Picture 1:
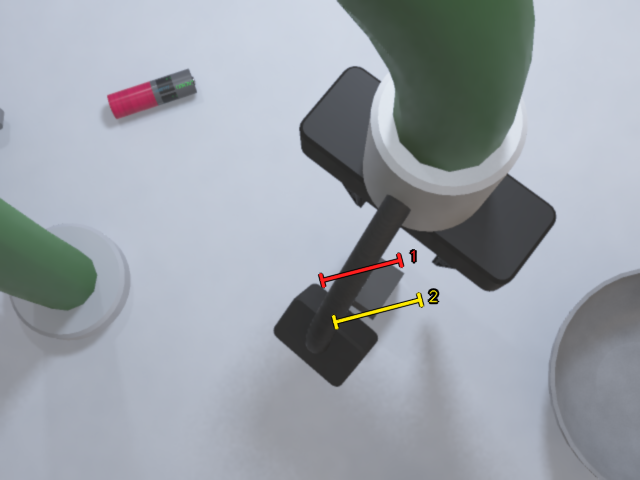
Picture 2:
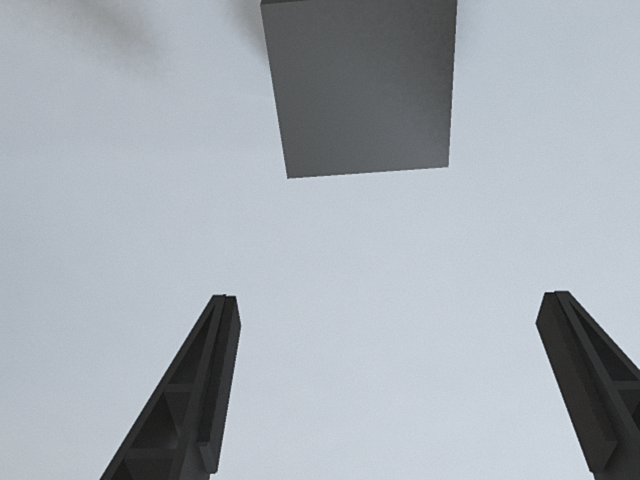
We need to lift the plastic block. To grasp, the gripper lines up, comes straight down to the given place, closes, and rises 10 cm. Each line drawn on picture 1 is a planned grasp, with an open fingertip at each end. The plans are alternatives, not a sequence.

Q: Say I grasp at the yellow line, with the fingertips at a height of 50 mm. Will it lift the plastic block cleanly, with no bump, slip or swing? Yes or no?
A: No

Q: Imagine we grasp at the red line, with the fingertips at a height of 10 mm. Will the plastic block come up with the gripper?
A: No
